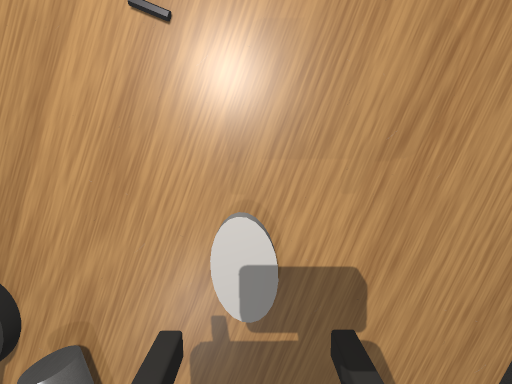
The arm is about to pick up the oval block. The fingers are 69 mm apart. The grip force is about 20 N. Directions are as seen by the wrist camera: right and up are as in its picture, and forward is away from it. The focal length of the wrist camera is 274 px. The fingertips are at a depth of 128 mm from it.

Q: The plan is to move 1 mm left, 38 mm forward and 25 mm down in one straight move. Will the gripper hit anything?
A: No
